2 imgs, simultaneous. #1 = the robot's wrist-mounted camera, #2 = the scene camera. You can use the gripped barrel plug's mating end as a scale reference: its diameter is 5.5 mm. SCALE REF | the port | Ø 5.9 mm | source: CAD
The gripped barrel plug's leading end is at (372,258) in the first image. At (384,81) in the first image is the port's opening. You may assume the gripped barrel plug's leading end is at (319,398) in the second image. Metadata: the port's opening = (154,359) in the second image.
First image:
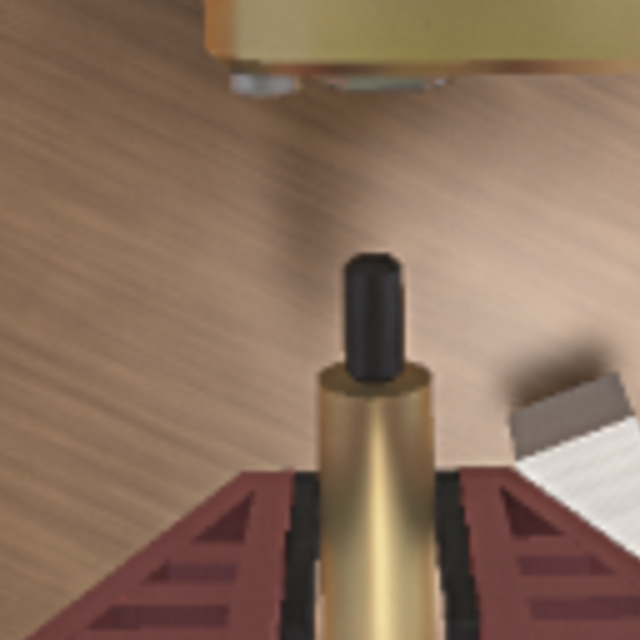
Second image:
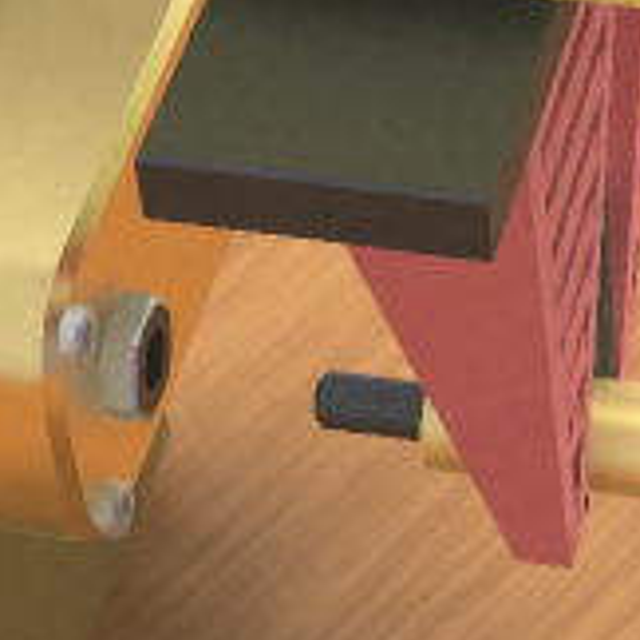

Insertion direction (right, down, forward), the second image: [-0.99, -0.13, 0.11]
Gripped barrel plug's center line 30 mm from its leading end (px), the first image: (378,579)

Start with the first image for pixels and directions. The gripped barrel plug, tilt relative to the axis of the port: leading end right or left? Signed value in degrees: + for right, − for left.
0
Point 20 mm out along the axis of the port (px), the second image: (362,387)
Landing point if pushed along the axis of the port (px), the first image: (369,80)
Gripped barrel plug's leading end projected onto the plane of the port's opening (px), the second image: (150,376)
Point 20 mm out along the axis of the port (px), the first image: (388,301)
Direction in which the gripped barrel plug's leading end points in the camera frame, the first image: [-0.02, -1.00, -0.08]
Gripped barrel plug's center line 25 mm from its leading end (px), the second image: (583,433)
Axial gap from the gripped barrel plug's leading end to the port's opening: 16.2 mm

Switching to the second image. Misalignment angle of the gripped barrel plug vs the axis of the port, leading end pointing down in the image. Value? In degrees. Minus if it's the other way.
0
